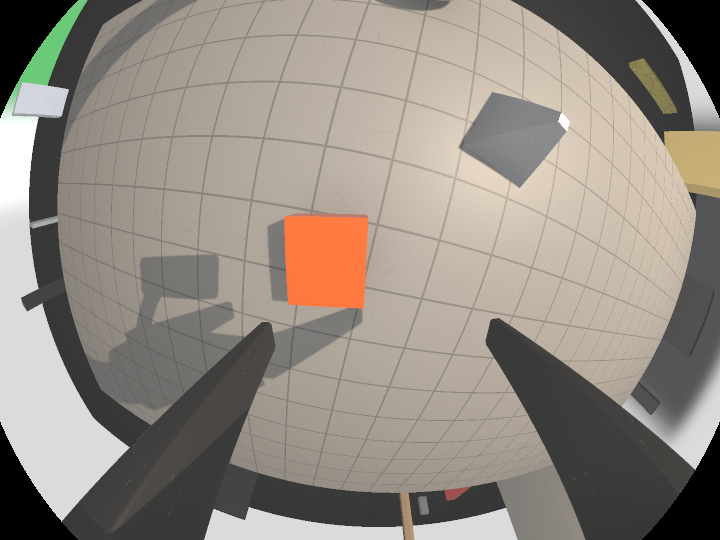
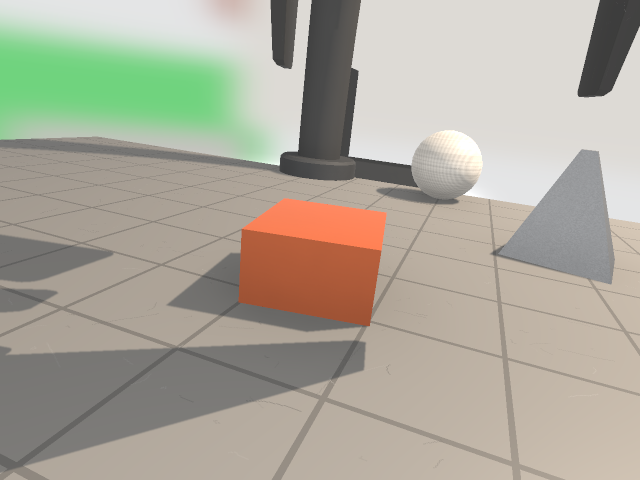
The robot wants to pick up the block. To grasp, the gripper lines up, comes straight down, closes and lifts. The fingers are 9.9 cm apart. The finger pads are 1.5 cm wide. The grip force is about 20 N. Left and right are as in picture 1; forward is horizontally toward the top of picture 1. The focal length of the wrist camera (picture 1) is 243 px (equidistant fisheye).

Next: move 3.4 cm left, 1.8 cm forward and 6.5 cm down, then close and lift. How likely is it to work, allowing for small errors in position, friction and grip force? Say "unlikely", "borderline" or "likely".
likely

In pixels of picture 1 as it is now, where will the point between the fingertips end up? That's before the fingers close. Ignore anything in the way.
[325, 259]

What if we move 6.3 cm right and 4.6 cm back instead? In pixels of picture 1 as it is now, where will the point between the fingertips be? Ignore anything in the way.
[486, 395]

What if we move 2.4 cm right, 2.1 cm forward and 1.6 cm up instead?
[457, 308]

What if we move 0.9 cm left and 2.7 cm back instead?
[363, 381]

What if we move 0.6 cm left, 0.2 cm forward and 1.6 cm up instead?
[372, 355]
